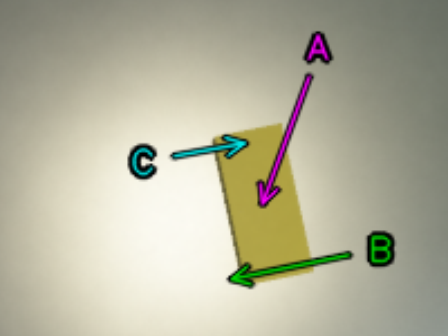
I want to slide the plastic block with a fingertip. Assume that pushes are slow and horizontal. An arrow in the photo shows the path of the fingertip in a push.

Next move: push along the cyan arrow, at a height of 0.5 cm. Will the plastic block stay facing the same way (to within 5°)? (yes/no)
no
